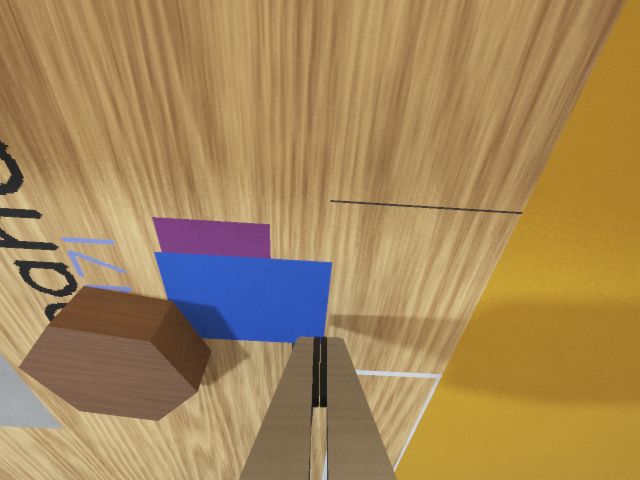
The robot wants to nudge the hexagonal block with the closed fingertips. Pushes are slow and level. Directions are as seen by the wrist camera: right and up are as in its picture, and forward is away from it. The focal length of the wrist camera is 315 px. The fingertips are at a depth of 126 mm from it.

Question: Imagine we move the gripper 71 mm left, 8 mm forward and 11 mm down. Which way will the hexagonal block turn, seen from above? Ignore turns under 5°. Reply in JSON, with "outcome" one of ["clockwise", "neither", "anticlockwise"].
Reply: {"outcome": "neither"}
